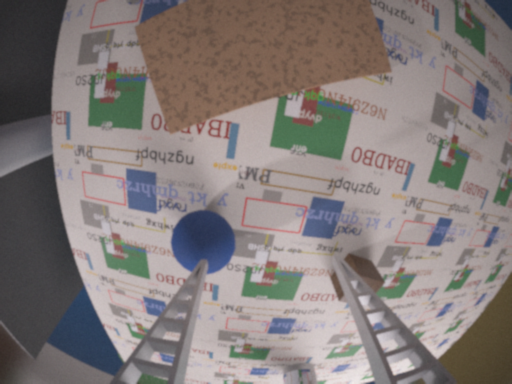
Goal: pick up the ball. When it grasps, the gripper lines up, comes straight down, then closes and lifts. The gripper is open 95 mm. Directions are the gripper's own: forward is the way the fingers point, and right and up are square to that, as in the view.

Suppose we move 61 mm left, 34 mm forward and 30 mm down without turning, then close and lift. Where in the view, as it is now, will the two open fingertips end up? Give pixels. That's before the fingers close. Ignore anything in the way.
(159, 262) and (254, 264)

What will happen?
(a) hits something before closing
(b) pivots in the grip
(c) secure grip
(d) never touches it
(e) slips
e

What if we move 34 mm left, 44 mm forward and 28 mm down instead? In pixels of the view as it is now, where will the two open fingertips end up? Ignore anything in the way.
(186, 256) and (281, 255)

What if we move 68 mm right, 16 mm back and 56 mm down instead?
(294, 321) and (391, 306)

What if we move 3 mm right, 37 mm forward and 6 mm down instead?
(219, 241) and (323, 238)

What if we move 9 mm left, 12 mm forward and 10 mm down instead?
(201, 262) and (316, 260)
